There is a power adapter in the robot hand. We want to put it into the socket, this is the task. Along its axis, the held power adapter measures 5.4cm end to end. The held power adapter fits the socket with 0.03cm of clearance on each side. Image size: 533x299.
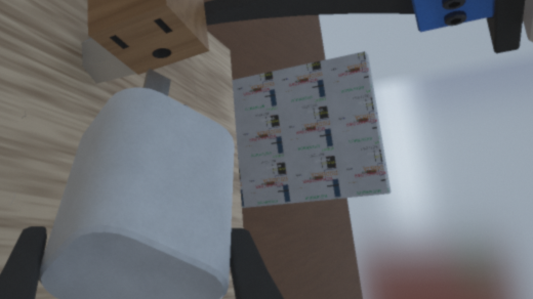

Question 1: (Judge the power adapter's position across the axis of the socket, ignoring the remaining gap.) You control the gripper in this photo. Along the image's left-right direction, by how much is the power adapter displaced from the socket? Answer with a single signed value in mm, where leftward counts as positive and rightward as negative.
-2.1 mm
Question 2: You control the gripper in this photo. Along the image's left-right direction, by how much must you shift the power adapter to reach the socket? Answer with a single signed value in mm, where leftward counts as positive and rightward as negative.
+2.1 mm
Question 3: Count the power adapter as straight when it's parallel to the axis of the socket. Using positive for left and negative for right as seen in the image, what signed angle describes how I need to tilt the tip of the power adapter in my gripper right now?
10°
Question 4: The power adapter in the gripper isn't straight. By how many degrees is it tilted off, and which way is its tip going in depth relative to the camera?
22°, tip away from the camera
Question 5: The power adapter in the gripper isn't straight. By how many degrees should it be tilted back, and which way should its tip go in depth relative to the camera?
22°, tip toward the camera
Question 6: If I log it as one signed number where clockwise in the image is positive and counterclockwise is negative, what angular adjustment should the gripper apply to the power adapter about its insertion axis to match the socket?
31°
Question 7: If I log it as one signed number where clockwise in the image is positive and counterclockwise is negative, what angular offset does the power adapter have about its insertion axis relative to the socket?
-31°
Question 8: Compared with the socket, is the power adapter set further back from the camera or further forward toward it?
Further back
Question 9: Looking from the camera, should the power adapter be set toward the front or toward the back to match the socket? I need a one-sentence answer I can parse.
It should be set toward the front.
